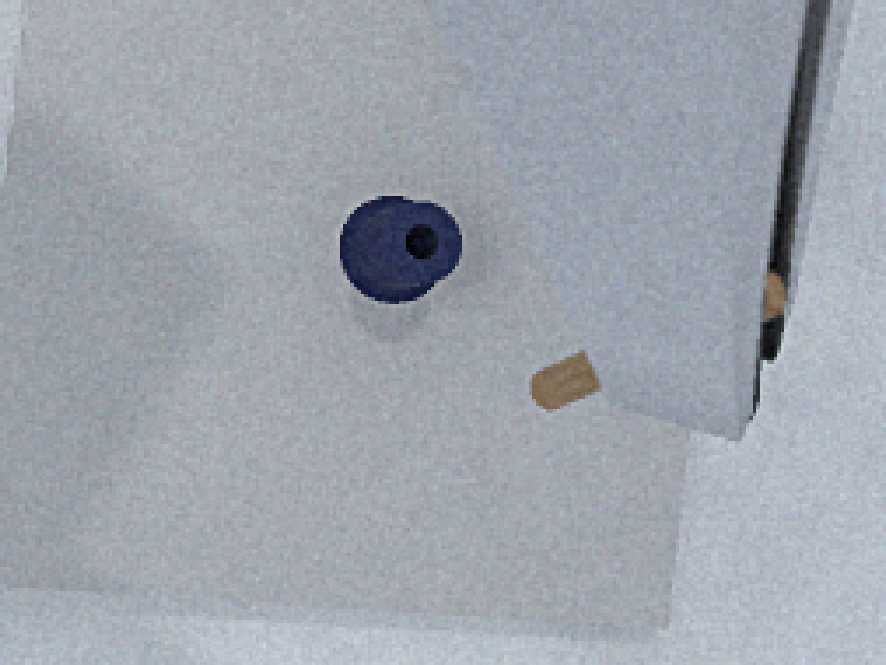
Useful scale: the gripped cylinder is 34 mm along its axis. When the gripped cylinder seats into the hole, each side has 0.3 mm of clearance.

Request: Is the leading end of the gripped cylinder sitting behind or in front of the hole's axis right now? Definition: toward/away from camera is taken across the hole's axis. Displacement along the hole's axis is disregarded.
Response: in front
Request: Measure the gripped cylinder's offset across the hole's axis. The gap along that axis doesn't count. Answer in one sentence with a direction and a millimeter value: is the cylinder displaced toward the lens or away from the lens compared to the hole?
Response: It is displaced 12.6 mm toward the lens.
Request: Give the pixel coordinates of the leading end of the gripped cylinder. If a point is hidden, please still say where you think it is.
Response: (545, 391)
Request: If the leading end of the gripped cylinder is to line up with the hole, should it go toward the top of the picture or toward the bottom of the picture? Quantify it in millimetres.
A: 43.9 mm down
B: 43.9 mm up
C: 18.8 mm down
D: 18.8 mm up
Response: D
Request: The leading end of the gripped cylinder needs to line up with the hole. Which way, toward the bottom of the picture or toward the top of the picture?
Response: up
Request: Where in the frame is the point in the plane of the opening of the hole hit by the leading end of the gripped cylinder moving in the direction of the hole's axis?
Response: (354, 390)
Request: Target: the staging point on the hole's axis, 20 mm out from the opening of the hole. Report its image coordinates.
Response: (472, 229)
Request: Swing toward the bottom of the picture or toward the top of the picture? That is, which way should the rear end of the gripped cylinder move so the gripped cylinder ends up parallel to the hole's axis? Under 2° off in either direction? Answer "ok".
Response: down
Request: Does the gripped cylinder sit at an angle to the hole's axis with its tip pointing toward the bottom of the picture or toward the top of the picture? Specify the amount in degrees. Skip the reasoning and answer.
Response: down, 12°
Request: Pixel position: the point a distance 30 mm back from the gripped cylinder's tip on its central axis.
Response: (737, 306)
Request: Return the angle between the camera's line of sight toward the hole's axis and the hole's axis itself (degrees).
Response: 19°
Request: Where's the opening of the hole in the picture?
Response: (422, 242)
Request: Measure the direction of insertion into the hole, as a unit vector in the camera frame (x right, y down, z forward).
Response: [-0.48, -0.01, 0.88]
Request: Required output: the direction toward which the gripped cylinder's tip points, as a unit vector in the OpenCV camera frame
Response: [-0.61, 0.23, 0.76]
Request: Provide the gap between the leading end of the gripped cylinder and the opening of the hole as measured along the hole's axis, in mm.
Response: 66.6 mm
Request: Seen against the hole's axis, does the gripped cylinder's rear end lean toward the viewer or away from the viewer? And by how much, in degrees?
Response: away, 12°
